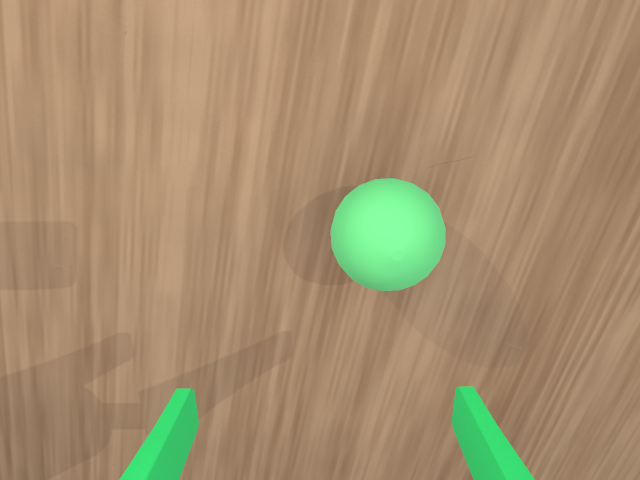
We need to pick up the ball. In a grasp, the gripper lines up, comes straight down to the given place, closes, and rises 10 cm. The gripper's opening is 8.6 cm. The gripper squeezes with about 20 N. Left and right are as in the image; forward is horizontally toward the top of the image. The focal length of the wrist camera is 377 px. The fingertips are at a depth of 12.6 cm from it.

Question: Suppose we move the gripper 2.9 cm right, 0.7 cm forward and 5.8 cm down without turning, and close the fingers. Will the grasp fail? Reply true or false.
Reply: true
